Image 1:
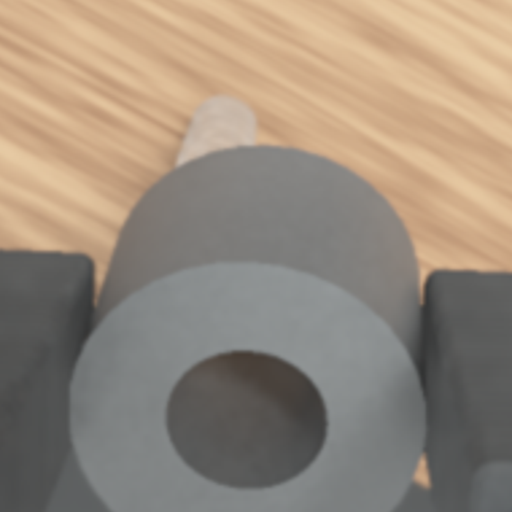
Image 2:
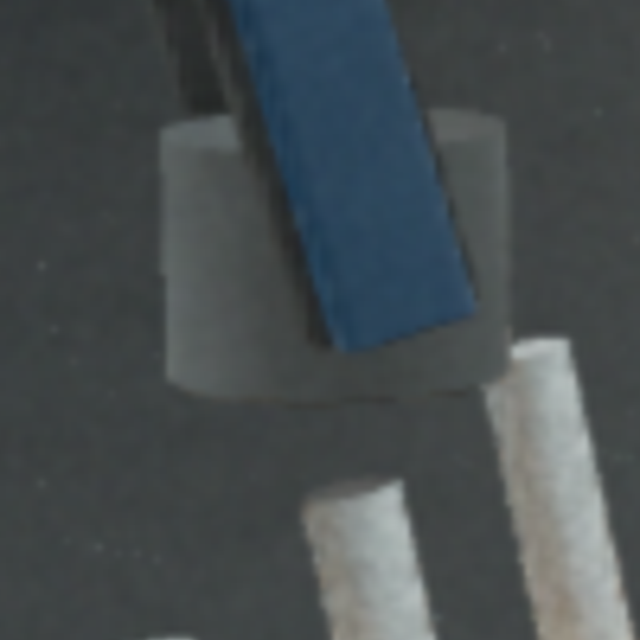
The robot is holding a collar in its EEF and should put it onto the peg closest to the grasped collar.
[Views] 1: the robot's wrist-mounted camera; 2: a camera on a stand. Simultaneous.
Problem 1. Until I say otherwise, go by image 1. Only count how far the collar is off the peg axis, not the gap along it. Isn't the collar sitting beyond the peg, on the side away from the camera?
Yes

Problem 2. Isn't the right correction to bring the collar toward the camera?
Yes

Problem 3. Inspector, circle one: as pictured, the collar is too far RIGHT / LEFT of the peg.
Right

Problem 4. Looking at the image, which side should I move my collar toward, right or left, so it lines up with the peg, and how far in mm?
Left, 7 mm

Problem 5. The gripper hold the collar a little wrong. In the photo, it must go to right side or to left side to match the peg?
Left side

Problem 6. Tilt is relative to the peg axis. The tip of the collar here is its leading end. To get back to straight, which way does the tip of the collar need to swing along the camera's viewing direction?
Away from the camera

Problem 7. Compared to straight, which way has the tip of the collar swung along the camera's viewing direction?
Toward the camera
